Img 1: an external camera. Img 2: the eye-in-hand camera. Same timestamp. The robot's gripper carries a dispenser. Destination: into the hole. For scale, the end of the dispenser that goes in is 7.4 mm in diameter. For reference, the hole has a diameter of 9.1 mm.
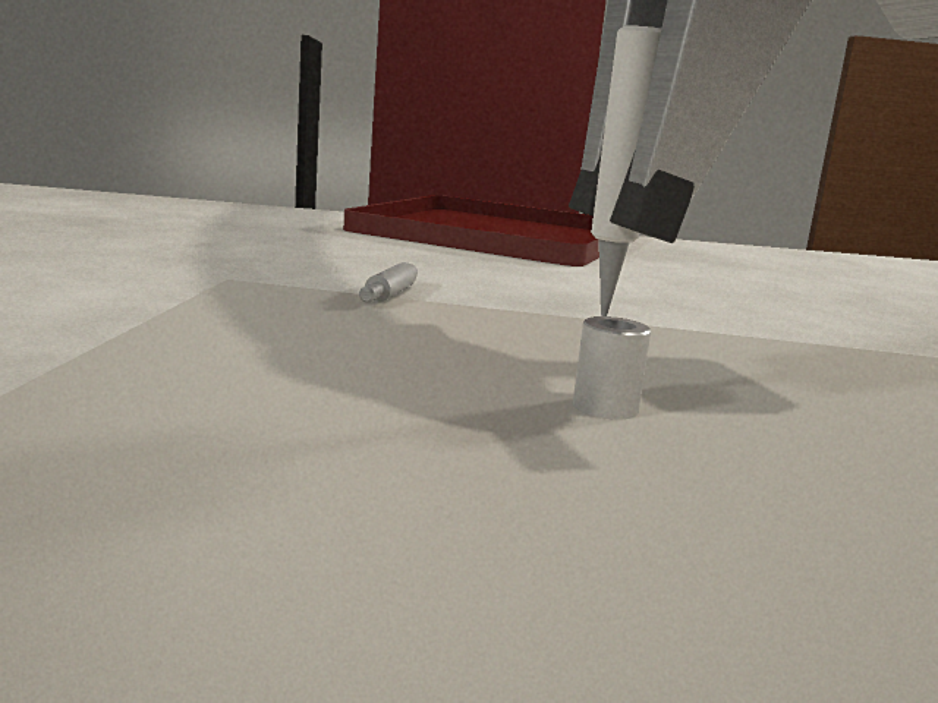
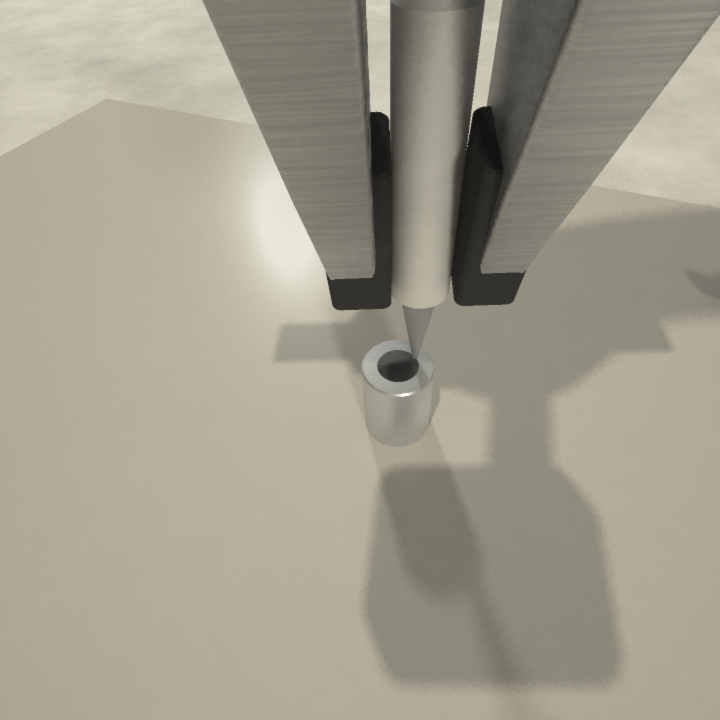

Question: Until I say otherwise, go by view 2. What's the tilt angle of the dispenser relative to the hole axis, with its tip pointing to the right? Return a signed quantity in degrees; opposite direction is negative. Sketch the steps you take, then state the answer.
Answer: Tip at (415, 355)
50 mm back along its center line: (429, 123)
If it were straight, that would be at (429, 123)
The difference has a component of 0.0 px to the left
At about 7.2 px/mm, that's 0.0 / 7.2 = 0.0 mm
Its back end leans asin(0.0 / 50) = 0° that way
=> 0
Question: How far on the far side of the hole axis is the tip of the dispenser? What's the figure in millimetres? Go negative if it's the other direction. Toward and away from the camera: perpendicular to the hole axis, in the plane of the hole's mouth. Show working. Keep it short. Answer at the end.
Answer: View 2: tip at (415, 355), hole at (398, 365)
View 1: tip at (603, 315), hole at (617, 324)
Let g be the gap along the axis, d the offset away from view 2's camera, and s the offset to the right in view 2
s ≈ 3.7 mm
In view 2 it looks 2.2 mm out along the axis: 0.64 g + 0.77 d - 0.02 s = 2.2
In view 1 it looks 1.6 mm out along the axis: 0.97 g - 0.1 d + 0.21 s = 1.6
Solving: g = 1.1 mm, d = 2.1 mm
=> 2.1
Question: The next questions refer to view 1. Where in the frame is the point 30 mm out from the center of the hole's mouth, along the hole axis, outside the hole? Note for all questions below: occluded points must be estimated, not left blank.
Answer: (635, 197)
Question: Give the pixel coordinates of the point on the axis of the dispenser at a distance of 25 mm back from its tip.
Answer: (618, 211)
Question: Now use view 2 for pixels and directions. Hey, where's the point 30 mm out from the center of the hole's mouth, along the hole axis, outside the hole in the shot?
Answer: (400, 254)
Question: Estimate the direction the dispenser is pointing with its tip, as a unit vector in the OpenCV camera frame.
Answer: [0.04, 0.65, 0.76]
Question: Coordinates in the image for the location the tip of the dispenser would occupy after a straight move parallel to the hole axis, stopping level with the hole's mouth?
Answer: (415, 359)
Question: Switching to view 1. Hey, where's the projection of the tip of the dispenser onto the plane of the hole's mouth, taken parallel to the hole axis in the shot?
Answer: (603, 320)
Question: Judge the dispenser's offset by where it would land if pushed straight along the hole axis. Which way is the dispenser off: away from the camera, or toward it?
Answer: away
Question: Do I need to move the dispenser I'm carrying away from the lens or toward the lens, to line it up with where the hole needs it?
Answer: I need to move it toward the lens.
